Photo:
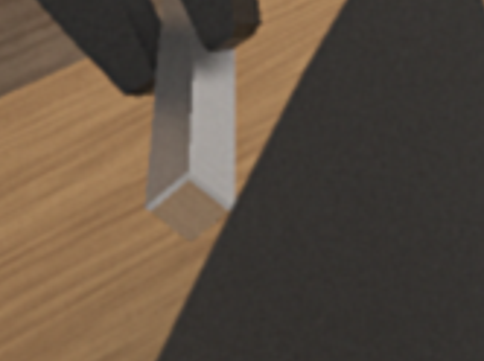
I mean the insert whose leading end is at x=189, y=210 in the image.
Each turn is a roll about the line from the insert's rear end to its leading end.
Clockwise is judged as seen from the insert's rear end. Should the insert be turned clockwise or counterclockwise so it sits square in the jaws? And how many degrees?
6° counterclockwise
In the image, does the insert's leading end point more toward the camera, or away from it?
toward
